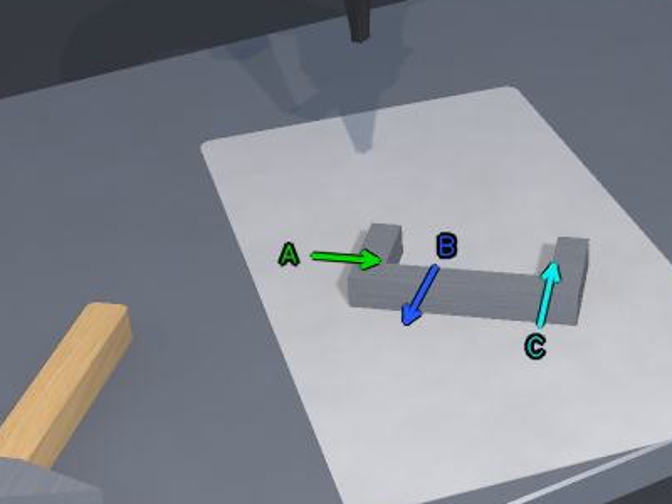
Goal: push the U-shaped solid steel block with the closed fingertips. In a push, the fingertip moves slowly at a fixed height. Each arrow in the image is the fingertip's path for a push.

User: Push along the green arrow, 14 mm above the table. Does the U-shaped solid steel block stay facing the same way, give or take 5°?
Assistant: Yes
